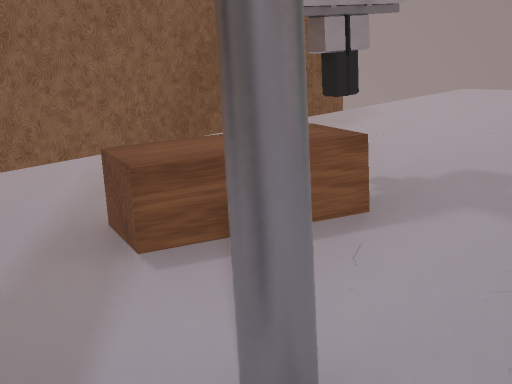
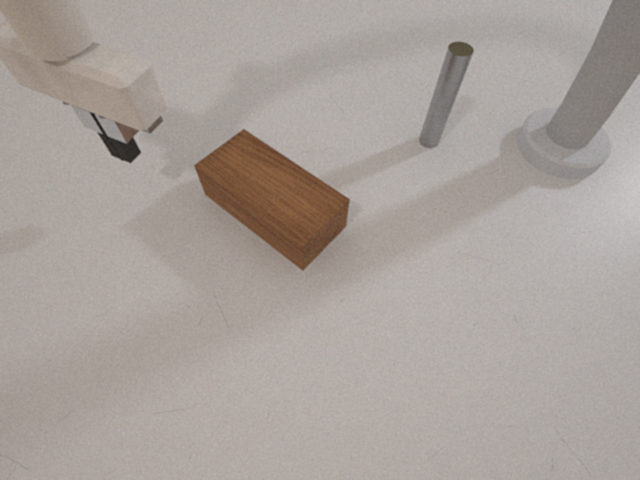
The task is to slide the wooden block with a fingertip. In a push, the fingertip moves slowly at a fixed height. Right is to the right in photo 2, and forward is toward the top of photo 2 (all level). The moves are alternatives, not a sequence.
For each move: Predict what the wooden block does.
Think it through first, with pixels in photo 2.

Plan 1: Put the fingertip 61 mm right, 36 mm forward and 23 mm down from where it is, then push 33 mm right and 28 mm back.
Center of mass: (272, 196)
Path: (208, 145) to (240, 167)
The line of the push goes through the center of mass.
That leaves almost no lever to turn it.
Answer: It slides along with almost no turn.

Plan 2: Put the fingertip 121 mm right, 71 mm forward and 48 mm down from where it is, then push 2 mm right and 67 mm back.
Center of mass: (272, 196)
Path: (275, 139) to (273, 188)
Looking along the push, its line passes 1 mm right of the center of mass.
The fingertip meets that side 41° from head-on, so it slides along it, and the force ends up right of the center of mass.
That turns it counterclockwise.
Answer: It slides, and turns counterclockwise by about 15° (seen from above).

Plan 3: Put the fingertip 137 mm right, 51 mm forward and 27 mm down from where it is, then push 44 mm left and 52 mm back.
Center of mass: (272, 196)
Path: (288, 138) to (238, 177)
Looking along the push, its line passes 36 mm right of the center of mass.
Pushing on the right turns it counterclockwise.
Answer: It slides, and turns counterclockwise by about 30° (seen from above).

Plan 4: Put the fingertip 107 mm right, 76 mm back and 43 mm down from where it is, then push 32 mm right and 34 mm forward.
Center of mass: (272, 196)
Path: (248, 256) to (286, 224)
Looking along the push, its line passes 26 mm right of the center of mass.
Pushing on the right turns it counterclockwise.
Answer: It slides, and turns counterclockwise by about 20° (seen from above).
